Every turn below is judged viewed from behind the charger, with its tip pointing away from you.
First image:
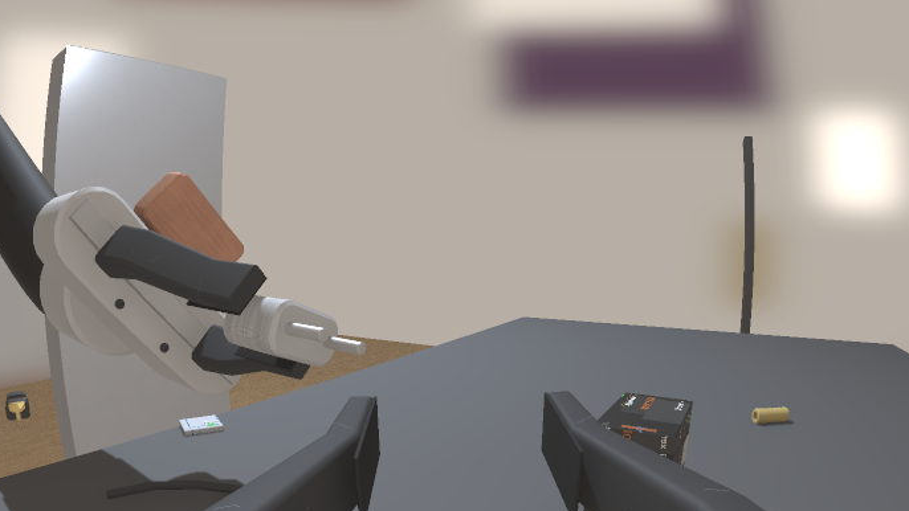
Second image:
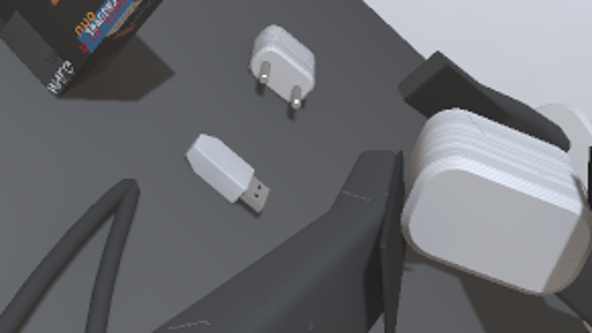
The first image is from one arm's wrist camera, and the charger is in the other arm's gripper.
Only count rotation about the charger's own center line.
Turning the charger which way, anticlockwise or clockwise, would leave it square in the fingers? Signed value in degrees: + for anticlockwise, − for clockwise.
+24
